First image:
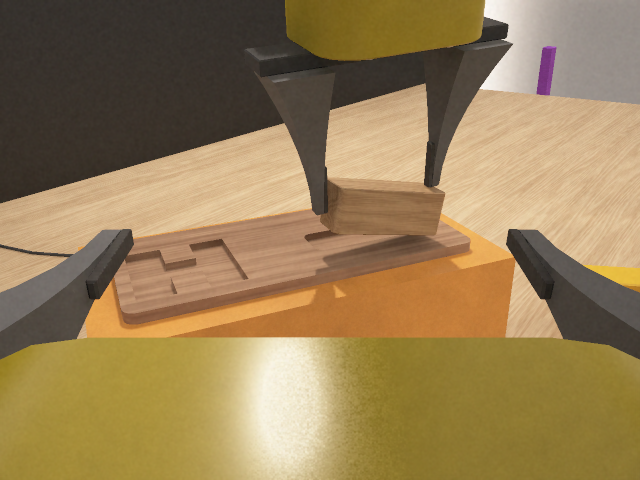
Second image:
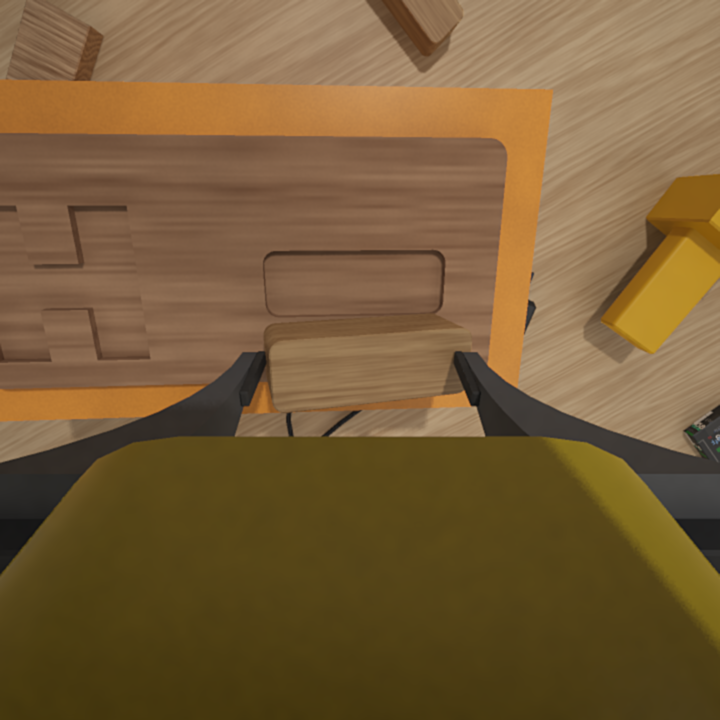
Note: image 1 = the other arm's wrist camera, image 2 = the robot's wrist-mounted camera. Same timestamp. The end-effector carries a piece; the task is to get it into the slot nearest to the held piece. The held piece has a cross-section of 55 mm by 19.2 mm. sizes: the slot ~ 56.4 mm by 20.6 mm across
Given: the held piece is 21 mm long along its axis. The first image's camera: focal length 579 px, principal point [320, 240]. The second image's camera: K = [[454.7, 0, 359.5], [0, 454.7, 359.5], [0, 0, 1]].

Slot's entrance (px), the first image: [361, 233]
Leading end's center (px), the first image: [378, 228]
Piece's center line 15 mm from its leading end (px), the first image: [384, 197]
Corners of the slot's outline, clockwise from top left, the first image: [301, 235], [400, 217], [421, 230], [317, 251]
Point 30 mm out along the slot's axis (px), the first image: [362, 175]
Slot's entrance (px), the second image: [355, 284]
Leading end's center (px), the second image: [356, 348]
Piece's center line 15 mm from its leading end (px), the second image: [370, 363]
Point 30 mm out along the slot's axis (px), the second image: [363, 303]
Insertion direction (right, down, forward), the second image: [-0.07, -0.32, 0.94]
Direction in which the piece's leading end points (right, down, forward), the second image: [-0.26, -0.29, 0.92]
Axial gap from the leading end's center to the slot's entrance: 9.7 mm
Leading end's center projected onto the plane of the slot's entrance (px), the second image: [354, 339]
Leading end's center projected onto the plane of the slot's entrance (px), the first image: [378, 247]
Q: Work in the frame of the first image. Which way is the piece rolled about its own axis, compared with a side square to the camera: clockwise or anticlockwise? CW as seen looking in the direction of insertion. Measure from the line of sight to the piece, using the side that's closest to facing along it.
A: Anticlockwise
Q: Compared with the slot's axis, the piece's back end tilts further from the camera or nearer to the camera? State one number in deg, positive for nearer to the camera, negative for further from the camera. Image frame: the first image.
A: -6
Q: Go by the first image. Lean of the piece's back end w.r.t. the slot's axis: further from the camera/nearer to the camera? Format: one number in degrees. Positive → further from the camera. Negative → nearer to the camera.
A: 6
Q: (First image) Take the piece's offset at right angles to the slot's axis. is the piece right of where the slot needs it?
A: yes
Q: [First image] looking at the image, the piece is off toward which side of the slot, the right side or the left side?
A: the right side
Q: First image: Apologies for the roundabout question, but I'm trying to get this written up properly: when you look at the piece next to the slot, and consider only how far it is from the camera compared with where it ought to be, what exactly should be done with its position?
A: Move it farther from the camera
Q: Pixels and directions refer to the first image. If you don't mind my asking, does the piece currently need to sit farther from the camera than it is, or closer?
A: farther
